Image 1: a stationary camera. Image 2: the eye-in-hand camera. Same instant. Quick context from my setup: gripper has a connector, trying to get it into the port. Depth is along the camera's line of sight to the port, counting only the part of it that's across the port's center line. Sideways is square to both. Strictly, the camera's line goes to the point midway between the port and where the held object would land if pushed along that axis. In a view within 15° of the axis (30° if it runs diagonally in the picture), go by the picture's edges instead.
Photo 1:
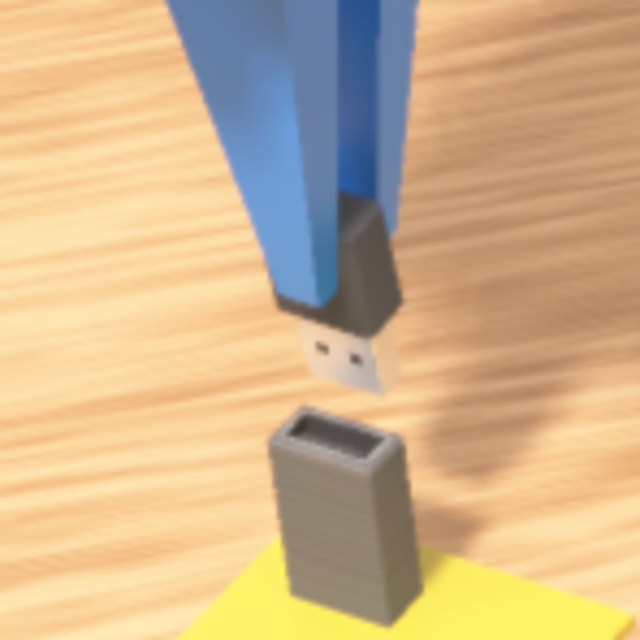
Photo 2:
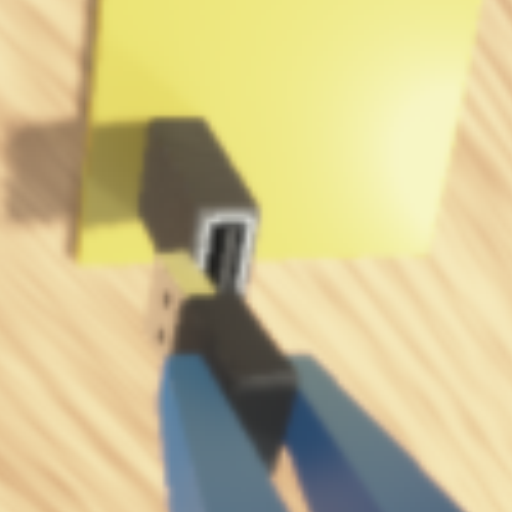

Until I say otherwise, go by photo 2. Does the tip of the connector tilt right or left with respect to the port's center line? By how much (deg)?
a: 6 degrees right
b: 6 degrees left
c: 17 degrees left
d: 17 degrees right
b

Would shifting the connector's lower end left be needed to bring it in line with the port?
No

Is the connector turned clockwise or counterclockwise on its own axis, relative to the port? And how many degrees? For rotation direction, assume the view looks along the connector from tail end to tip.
Clockwise, 1 degree
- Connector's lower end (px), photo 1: (356, 374)
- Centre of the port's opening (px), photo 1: (334, 436)
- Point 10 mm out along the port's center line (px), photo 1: (326, 374)
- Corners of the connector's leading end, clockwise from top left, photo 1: (327, 351), (403, 376), (385, 398), (308, 373)
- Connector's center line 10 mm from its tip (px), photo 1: (343, 318)
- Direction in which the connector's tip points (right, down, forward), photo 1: [0.17, 0.66, 0.74]
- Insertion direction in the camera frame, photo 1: [0.10, 0.74, 0.67]
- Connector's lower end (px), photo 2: (164, 291)
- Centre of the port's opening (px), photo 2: (222, 263)
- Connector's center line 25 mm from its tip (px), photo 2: (242, 409)
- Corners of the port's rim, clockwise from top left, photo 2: (210, 221), (248, 220), (234, 303), (197, 304)
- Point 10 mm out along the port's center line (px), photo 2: (245, 305)
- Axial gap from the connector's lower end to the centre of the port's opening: 3 mm
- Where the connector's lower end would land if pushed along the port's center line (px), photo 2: (157, 277)
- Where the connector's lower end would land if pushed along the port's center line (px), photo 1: (359, 395)

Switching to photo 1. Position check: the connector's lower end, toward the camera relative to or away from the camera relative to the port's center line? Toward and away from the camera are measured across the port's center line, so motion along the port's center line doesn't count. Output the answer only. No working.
Away

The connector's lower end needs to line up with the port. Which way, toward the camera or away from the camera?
Toward

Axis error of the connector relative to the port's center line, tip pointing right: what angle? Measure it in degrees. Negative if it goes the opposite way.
4
